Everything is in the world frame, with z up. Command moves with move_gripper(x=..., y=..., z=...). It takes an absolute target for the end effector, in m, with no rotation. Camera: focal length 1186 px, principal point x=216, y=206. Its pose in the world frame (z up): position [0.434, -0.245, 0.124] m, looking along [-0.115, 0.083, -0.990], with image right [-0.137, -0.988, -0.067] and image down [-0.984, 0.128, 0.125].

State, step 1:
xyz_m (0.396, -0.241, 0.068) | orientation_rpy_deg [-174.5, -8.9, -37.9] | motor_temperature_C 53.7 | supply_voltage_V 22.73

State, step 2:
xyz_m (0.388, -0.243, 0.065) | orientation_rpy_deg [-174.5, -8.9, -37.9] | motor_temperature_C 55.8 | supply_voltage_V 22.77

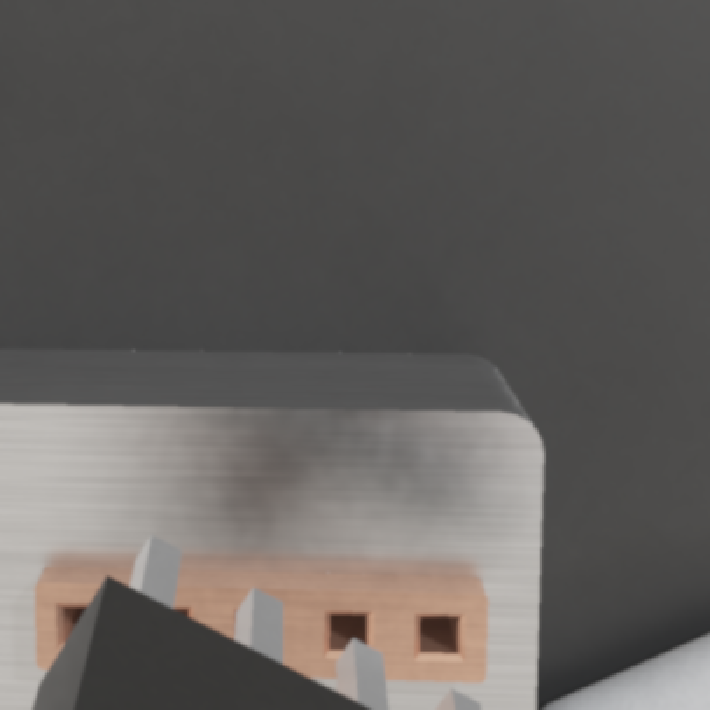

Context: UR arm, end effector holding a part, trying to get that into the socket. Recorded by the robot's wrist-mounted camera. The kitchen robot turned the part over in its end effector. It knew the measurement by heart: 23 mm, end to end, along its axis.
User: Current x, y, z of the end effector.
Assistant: (0.388, -0.243, 0.065)
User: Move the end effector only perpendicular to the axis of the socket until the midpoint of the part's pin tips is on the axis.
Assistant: move_gripper(x=0.380, y=-0.234, z=0.065)
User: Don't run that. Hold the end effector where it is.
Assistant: move_gripper(x=0.388, y=-0.243, z=0.065)
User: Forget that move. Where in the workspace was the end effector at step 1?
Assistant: (0.396, -0.241, 0.068)
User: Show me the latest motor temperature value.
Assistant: 55.8 C
